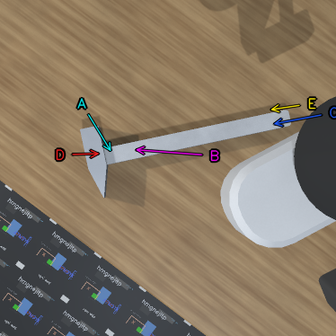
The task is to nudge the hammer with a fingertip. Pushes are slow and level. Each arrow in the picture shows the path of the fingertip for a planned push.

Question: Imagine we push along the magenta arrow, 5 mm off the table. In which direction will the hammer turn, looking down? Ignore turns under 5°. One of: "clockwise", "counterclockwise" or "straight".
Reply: counterclockwise
